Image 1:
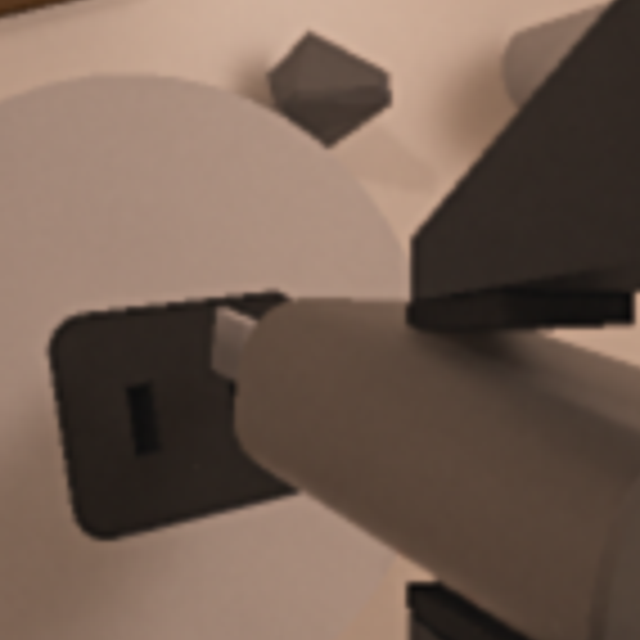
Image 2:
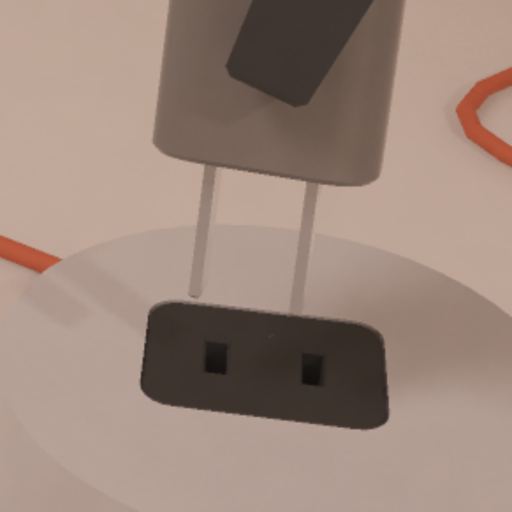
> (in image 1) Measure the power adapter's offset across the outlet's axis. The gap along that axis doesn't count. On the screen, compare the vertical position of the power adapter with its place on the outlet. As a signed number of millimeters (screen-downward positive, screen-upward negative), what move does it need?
+8.4 mm
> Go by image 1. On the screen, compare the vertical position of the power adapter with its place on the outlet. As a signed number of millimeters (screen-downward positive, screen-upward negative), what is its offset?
-8.4 mm
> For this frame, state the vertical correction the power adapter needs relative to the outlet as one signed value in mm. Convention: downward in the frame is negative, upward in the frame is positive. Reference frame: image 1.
-8.4 mm
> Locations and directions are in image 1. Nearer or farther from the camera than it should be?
farther
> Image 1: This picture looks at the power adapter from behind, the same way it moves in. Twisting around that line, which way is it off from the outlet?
Clockwise.
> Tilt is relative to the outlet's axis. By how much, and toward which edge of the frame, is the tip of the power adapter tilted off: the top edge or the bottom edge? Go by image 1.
14° toward the top edge
